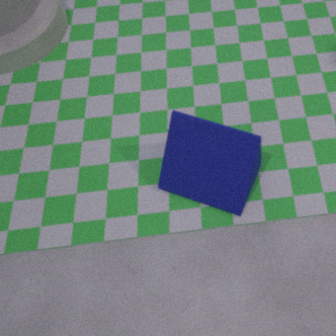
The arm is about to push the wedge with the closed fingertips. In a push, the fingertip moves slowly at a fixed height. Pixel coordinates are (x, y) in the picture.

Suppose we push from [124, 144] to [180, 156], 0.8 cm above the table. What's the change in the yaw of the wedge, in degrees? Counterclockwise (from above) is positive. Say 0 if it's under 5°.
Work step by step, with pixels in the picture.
In the picture, it goes mostly right.
The center of mass is at [211, 160]. Projected to the push's height, it's at [212, 164].
The push's line passes through the center of mass.
Pushing right, through the center of mass, slides it with almost no turn.
Answer: 0
